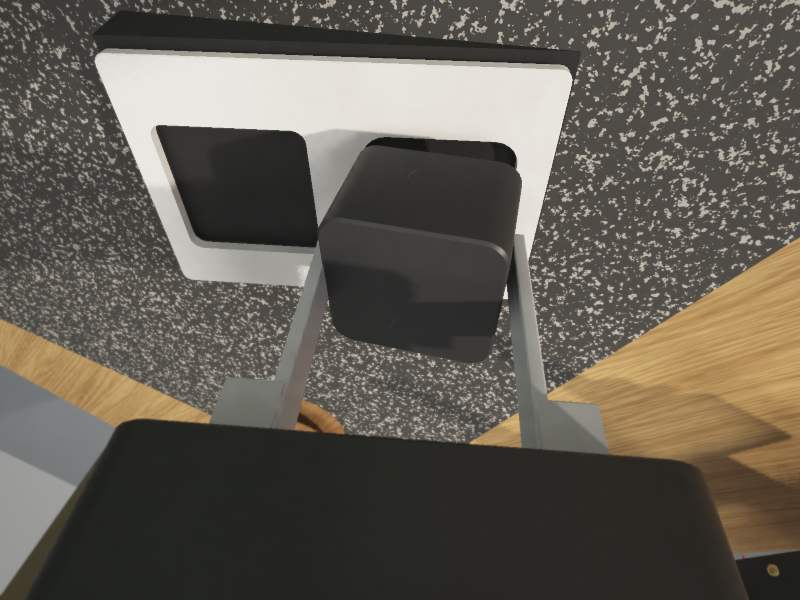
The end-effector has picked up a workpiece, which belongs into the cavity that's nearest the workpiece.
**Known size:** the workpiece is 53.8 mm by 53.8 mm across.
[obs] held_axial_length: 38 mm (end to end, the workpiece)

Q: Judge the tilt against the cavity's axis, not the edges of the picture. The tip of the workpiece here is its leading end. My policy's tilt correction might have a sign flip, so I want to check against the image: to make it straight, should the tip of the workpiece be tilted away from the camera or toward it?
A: The tip should be tilted away from the camera.
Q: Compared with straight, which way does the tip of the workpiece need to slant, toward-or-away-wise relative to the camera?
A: Away from the camera
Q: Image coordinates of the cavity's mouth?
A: (436,205)
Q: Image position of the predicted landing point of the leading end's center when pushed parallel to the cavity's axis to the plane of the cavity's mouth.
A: (436,187)
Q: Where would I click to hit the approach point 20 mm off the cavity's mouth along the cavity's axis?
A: (434,238)
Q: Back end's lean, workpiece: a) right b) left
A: b
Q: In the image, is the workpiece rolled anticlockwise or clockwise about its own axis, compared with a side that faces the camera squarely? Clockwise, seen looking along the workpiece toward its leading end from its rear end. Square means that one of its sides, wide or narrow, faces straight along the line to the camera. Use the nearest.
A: anticlockwise
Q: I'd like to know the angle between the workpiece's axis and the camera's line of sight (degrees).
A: 40°
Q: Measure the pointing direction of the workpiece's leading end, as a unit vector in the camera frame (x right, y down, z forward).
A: [0.24, -0.72, 0.65]
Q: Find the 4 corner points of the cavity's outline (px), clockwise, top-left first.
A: (360,135), (521,143), (498,263), (367,256)
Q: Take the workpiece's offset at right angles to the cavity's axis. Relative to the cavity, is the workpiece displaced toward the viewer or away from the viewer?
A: Toward the viewer
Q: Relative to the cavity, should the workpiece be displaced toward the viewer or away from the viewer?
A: Away from the viewer
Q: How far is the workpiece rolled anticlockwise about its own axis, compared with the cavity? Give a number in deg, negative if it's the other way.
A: 0
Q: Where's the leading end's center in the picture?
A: (434,220)
